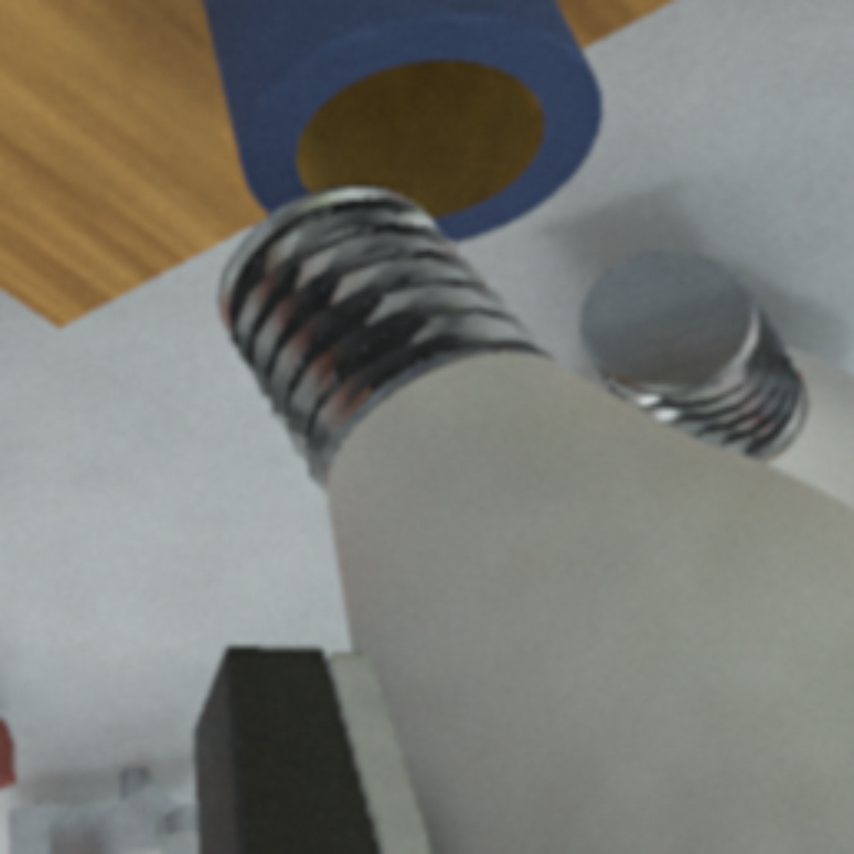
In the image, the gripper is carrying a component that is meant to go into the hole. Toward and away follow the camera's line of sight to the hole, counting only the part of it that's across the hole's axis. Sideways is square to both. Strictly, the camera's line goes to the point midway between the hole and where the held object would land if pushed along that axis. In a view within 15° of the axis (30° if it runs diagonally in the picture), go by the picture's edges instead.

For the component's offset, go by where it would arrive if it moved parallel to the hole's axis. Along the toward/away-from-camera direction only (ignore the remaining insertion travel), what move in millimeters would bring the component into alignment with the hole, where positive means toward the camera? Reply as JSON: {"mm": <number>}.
{"mm": 2}

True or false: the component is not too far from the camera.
False

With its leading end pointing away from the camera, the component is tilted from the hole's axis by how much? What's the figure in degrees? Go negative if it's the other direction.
2

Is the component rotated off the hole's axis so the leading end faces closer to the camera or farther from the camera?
Farther

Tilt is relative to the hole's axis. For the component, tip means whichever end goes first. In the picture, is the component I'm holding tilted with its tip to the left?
Yes

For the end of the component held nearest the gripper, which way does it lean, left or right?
right

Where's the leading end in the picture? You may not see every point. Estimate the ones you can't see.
(320, 269)

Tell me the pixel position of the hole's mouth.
(418, 145)

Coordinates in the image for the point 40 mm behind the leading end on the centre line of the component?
(727, 828)

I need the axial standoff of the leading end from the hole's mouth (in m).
0.007 m

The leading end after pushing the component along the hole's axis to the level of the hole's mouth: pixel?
(300, 194)
